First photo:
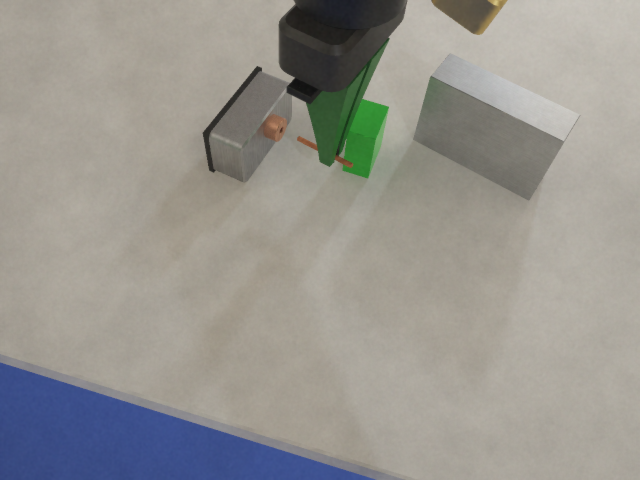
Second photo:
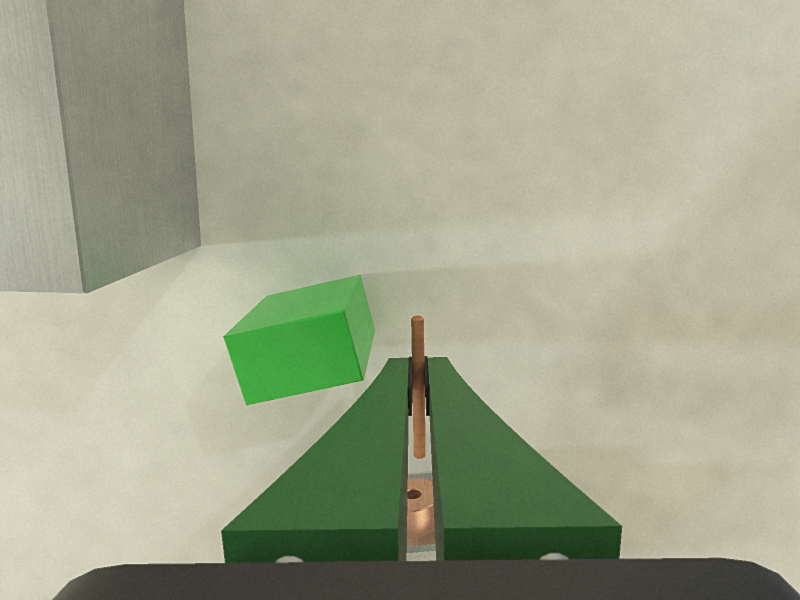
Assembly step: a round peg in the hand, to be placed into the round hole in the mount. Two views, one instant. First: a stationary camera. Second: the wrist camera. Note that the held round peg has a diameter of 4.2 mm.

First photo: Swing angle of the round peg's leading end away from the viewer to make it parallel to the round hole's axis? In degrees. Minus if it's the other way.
-3

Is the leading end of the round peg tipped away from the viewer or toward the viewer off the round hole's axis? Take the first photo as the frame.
Away

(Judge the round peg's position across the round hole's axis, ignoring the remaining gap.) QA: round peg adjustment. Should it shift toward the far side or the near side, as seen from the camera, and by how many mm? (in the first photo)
Far side, 6.1 mm

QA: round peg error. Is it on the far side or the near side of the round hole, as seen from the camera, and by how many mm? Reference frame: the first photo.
Near side, 6.1 mm

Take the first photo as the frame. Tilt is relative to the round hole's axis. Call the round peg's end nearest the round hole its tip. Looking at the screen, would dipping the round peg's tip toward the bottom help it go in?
Yes

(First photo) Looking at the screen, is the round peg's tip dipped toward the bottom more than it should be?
No
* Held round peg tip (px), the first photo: (297, 138)
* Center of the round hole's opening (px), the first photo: (281, 130)
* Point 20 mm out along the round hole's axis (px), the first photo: (303, 139)
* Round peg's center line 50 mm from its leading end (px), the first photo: (351, 165)
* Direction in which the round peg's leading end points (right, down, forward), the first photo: [-0.85, -0.47, 0.23]
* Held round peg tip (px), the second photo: (419, 457)
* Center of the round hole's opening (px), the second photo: (413, 493)
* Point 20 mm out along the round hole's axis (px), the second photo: (407, 444)
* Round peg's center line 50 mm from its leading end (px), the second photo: (417, 318)
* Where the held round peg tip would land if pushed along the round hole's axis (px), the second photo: (424, 500)
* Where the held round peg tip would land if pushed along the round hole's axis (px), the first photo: (279, 130)

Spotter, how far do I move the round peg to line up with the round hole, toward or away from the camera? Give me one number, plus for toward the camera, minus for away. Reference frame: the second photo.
-4.8 mm

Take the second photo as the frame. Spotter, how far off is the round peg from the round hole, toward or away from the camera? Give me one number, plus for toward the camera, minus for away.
+4.8 mm

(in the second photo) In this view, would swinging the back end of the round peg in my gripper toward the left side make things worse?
No
